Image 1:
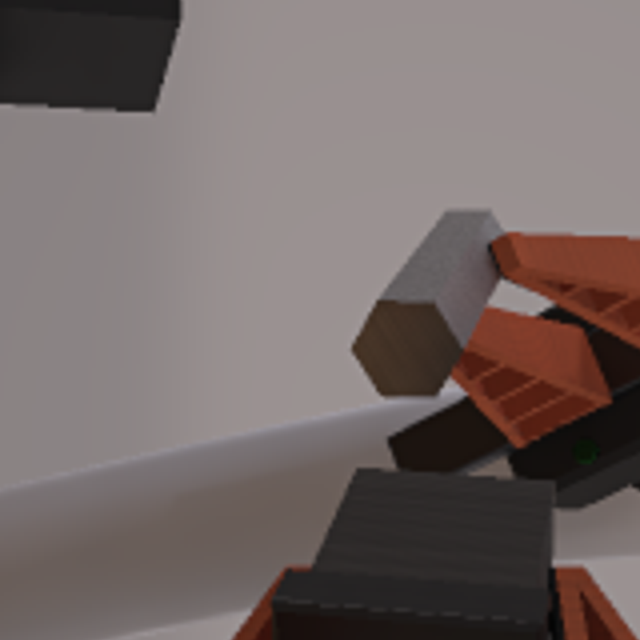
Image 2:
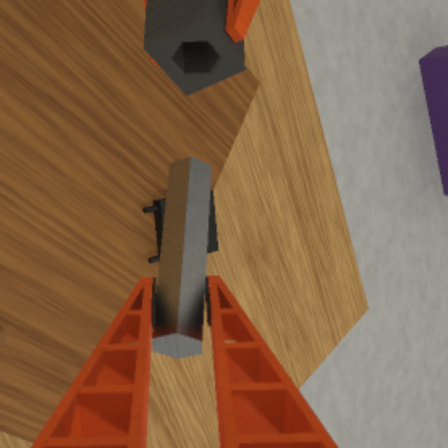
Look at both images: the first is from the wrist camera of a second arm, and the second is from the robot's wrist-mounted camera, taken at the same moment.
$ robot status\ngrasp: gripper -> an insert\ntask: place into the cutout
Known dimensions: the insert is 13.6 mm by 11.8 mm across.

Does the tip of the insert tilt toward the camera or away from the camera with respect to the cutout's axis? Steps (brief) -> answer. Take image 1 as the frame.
Tip at [406, 349]
50 mm back along its center line: [464, 256]
If it were straight, that would be at [465, 223]
The difference has a component of 31.3 px away from the camera
At about 6.49 px/mm, that's 31.3 / 6.49 = 4.8 mm
Its rear end leans asin(4.8 / 50) = 6° that way, so its tip points toward the camera
Answer: Toward
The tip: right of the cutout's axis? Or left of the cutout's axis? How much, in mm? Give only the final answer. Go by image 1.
Left, 13.4 mm
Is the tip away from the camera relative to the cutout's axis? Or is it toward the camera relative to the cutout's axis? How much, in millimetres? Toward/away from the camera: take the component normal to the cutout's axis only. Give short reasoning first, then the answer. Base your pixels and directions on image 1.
Image 1: tip at [406, 349], cutout at [454, 570]
Image 2: tip at [190, 172], cutout at [195, 59]
Let g be the gap along the axis, d the offset away from image 1's camera, and s the offset to the right in image 1
s ≈ -13.4 mm
In image 1 it looks 23.3 mm out along the axis: 0.51 g - 0.86 d - 0.07 s = 23.3
In image 2 it looks -1.4 mm across the axis (right is positive): -0.77 d + 0.64 s = -1.4
Solving: g = 28.1 mm, d = -9.3 mm
Answer: Toward, 9.3 mm
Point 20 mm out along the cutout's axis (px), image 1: [479, 485]
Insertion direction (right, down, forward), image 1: [-0.15, 0.42, -0.89]
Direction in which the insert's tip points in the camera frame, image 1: [-0.15, 0.33, -0.93]
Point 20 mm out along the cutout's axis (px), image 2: [195, 112]
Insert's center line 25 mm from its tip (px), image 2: [185, 243]
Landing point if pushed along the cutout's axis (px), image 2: [190, 99]
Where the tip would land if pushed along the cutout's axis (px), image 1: [360, 451]
